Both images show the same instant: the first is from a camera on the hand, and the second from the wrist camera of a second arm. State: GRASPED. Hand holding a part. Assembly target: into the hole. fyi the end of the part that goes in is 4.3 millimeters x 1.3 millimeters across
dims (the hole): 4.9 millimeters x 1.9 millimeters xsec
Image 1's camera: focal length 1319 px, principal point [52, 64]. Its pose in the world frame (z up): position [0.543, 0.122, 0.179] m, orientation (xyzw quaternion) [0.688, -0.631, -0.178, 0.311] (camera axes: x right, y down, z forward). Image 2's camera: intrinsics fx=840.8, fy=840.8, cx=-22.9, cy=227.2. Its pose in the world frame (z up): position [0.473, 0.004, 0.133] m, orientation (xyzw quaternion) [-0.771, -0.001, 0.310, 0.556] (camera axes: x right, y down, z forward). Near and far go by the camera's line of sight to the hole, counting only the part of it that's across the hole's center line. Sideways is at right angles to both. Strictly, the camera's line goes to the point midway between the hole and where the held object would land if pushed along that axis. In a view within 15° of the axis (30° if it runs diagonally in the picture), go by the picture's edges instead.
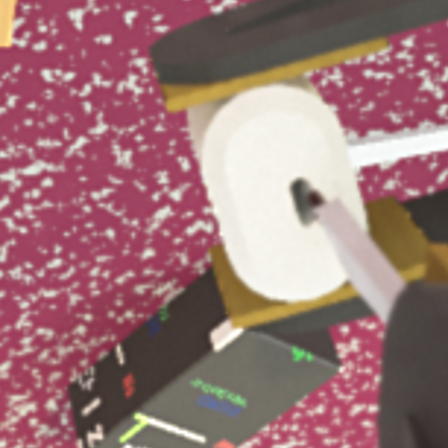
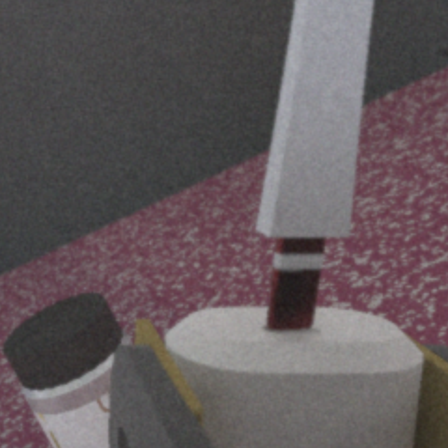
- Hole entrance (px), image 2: [292, 329]
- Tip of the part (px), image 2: [289, 327]
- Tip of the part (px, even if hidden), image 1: [319, 208]
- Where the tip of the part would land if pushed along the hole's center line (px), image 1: [318, 206]
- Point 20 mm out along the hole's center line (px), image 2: [310, 101]
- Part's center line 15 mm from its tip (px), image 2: [312, 157]
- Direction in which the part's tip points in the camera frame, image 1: [-0.04, -0.20, 0.98]
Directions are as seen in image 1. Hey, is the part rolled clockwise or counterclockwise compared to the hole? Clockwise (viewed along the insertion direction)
Counterclockwise
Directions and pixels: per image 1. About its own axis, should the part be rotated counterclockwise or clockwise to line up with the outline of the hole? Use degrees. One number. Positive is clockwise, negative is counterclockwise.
9.1
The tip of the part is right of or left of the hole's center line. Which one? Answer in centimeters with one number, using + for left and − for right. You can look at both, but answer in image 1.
-0.10
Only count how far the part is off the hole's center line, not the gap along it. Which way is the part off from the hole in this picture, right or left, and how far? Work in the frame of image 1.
Right, 1.0 mm
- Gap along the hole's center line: 0.05 cm
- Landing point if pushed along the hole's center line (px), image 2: [288, 333]
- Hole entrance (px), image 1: [304, 202]
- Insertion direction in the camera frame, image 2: [0.00, 0.98, 0.21]
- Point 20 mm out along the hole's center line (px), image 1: [350, 288]
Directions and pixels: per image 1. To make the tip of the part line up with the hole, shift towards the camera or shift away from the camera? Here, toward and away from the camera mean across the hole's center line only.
Towards
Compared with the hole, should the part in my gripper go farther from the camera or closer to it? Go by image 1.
It should go closer to the camera.
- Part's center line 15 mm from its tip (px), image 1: [362, 262]
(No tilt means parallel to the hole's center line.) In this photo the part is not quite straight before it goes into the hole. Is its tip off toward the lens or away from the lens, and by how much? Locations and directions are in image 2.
Away from the lens, 2.1°
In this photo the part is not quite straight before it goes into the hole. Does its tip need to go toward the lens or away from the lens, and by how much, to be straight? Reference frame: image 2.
Toward the lens, 2.1°
